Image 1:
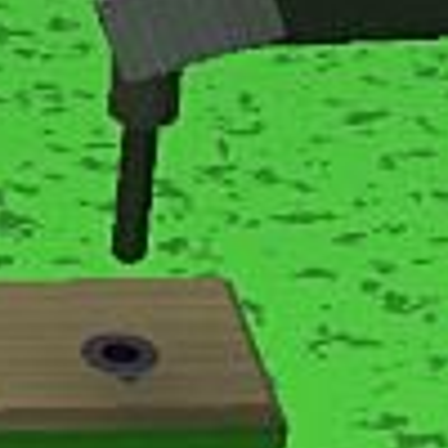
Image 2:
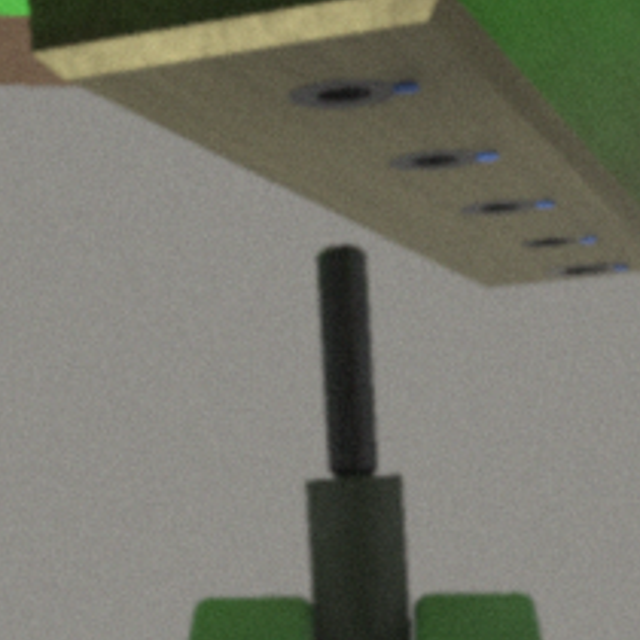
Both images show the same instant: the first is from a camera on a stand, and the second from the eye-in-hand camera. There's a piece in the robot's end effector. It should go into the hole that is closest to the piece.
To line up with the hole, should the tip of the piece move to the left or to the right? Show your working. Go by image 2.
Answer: Tip at (340, 247), hole at (344, 94)
Gap along the axis ≈ 11.7 mm
Pushed straight in, it lands at (332, 96)
Its miss has a component of 12.0 px to the left
Scale that way ≈ 12.85 px/mm
Offset = 12.0 / 12.85 = 0.9 mm
Answer: right

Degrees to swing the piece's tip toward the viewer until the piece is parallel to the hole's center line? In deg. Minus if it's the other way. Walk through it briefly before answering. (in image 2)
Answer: If it were straight, the piece would be seen about 81° from end-on
It's seen about 81° from end-on
Its back end leans 81 - 81 = 0°
Answer: 0

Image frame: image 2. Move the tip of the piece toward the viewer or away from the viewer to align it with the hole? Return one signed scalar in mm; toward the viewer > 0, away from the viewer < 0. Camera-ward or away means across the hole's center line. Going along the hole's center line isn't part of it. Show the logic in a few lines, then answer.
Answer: Image 2: tip at (340, 247), hole at (344, 94)
Image 1: tip at (128, 257), hole at (120, 353)
Let g be the gap along the axis, d the offset away from image 2's camera, and s the offset to the right in image 2
s ≈ -0.9 mm
In image 2 it looks 11.5 mm out along the axis: 0.97 g + 0.25 d = 11.5
In image 1 it looks -0.3 mm across the axis (right is positive): -1.0 d - 0.08 s = -0.3
Solving: g = 11.8 mm, d = 0.4 mm
Answer: 0.4

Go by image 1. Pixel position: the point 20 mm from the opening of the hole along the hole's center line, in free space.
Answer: (136, 196)

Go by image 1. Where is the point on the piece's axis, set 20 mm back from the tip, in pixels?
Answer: (144, 96)

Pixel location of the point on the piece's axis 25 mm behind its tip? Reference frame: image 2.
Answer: (358, 566)

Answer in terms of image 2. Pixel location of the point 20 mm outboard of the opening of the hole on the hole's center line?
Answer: (358, 352)

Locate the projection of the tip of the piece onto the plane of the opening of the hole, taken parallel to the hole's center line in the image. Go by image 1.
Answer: (118, 349)

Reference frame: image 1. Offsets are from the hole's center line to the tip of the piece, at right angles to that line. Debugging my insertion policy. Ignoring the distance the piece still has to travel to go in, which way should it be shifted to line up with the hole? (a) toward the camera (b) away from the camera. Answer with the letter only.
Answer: a

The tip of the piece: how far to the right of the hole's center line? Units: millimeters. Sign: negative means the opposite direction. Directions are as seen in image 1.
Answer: -0.3
